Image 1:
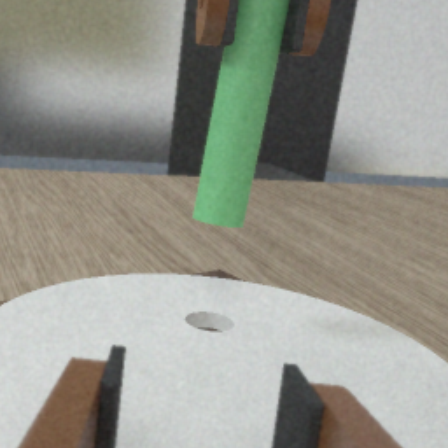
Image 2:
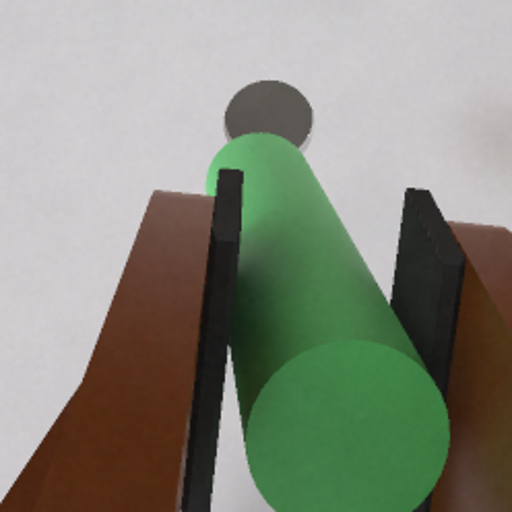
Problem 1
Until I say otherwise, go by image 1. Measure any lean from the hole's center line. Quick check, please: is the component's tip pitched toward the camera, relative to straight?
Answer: Yes
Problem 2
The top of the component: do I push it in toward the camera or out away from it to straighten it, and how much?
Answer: In toward the camera, 6 degrees
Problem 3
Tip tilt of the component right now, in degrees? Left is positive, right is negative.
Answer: +3°
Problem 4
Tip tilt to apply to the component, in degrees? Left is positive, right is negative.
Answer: -3°
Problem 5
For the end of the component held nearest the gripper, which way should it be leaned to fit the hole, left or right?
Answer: left
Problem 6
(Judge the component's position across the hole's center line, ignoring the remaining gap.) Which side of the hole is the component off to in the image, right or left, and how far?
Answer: Left, 1.4 mm
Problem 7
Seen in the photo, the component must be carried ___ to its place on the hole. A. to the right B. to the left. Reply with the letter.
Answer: A
